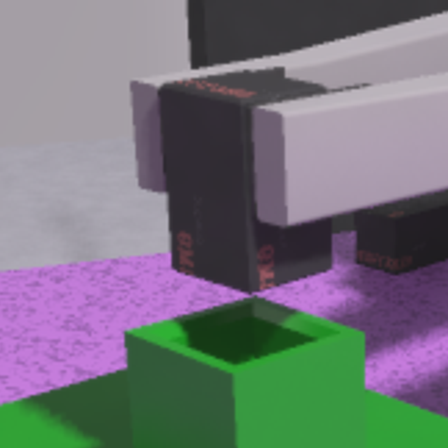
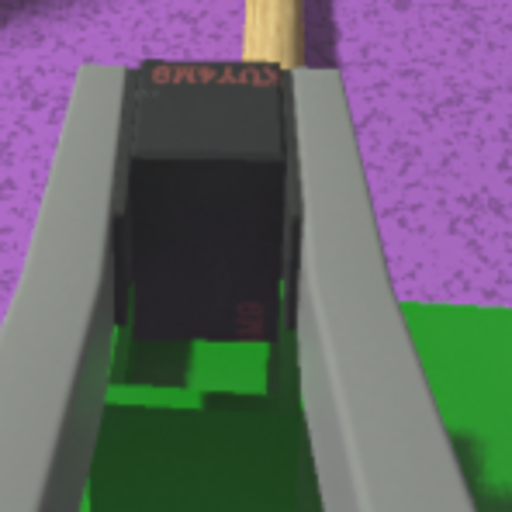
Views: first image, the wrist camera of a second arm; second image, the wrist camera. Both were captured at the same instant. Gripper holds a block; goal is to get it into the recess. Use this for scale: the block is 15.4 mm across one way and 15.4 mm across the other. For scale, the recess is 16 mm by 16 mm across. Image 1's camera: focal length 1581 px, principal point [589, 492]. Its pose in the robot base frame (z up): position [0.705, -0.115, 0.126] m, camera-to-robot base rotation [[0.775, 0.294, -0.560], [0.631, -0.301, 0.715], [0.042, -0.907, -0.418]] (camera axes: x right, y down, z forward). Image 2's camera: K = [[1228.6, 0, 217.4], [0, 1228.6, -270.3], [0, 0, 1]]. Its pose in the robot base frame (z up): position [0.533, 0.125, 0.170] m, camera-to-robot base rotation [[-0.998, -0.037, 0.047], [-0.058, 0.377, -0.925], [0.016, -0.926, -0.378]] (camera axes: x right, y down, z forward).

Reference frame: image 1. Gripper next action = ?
Roll the block 3° clockwise, as seen from its tail end. Shift the block 1.5 mm left and 2.2 mm to the near side. Then push it straight in.
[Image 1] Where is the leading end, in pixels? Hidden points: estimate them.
[253, 271]
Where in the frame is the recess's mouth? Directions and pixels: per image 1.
[245, 331]
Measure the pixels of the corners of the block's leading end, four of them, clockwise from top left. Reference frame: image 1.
[177, 272], [255, 250], [327, 271], [250, 294]
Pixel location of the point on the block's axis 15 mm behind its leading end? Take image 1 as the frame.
[247, 163]
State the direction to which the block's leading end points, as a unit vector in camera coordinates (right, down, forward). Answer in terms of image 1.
[-0.04, 0.91, 0.42]
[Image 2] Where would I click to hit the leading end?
[206, 287]
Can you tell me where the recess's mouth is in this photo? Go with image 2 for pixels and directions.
[200, 320]
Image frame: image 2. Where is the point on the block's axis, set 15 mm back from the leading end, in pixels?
[208, 182]
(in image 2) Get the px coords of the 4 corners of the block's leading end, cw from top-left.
[146, 237], [268, 239], [272, 342], [138, 339]
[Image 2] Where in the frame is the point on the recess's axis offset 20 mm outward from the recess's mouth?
[202, 185]
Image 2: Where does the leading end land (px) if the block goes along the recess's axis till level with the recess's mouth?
[205, 339]
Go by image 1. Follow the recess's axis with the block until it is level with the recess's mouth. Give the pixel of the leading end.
[255, 326]
